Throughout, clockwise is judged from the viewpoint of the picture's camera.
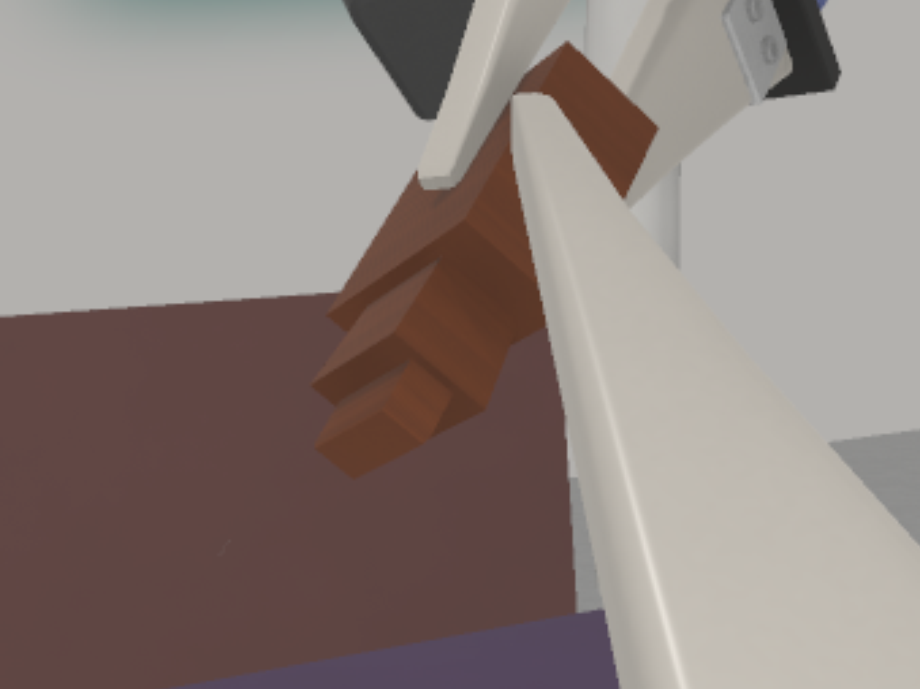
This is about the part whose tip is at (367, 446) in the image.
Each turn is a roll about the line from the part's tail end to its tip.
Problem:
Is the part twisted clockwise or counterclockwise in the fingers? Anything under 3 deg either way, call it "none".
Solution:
Counterclockwise
